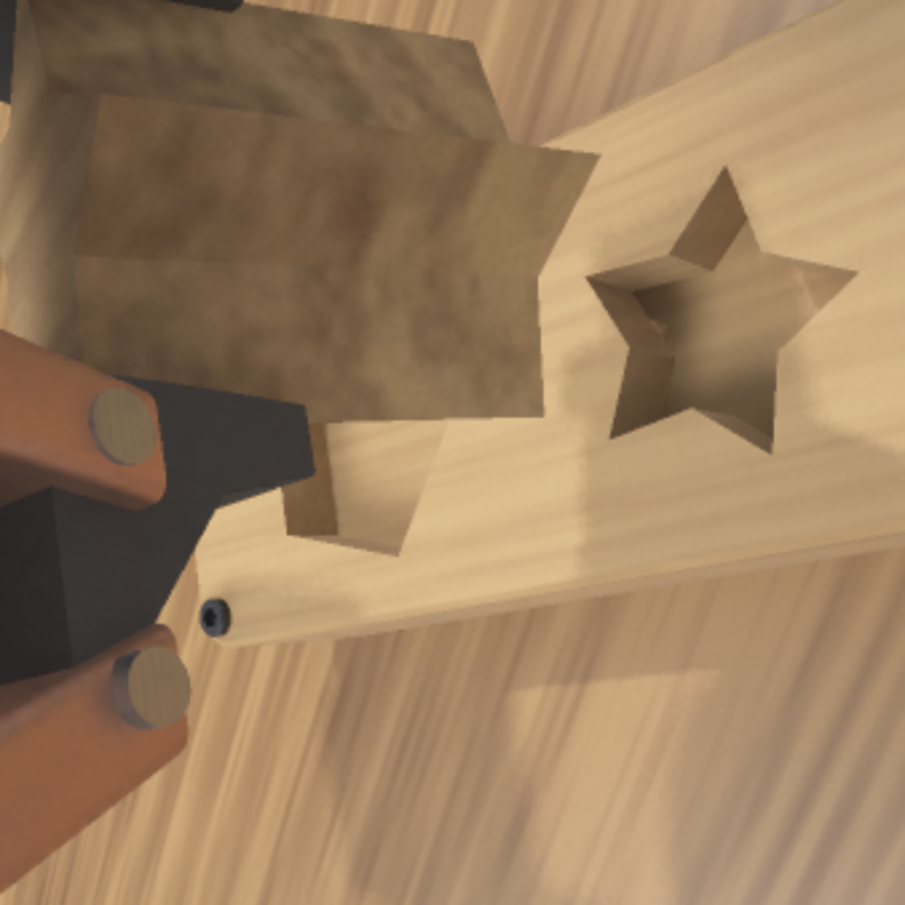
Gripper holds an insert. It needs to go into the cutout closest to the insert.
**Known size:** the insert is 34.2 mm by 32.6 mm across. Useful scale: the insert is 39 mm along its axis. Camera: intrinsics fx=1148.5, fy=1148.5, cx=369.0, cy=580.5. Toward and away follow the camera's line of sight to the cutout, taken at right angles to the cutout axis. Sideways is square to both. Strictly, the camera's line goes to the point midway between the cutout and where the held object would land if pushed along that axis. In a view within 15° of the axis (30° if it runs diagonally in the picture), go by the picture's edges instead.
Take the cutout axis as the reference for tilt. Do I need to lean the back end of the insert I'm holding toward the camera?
Yes.
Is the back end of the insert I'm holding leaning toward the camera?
No.
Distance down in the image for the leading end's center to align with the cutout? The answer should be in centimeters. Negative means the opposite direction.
-0.02
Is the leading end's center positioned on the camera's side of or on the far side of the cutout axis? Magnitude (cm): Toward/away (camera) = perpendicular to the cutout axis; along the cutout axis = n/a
camera's side, 0.01 cm
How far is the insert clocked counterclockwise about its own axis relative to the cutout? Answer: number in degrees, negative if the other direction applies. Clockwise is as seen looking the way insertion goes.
3
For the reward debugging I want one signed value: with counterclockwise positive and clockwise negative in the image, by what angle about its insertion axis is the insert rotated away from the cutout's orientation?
3°
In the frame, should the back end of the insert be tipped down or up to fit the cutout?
up
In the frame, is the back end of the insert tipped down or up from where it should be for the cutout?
down
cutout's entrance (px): (703, 323)
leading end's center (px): (472, 253)
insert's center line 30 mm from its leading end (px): (156, 233)
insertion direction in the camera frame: [0.67, -0.02, 0.74]
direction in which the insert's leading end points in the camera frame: [0.86, -0.09, 0.50]
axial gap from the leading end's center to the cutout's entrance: 4.56 cm
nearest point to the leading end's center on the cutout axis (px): (472, 250)
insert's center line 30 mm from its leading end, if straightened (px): (216, 173)
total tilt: 18°
